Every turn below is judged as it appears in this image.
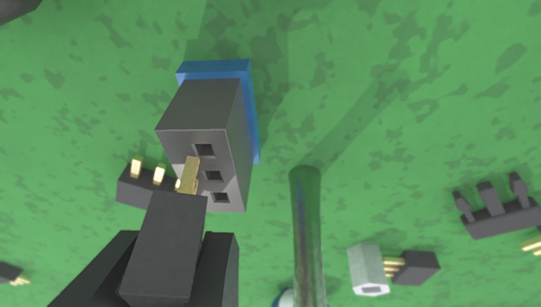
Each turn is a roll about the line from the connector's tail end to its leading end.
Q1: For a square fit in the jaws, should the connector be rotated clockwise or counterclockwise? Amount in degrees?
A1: 18° counterclockwise
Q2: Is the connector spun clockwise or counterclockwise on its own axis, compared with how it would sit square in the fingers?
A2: clockwise
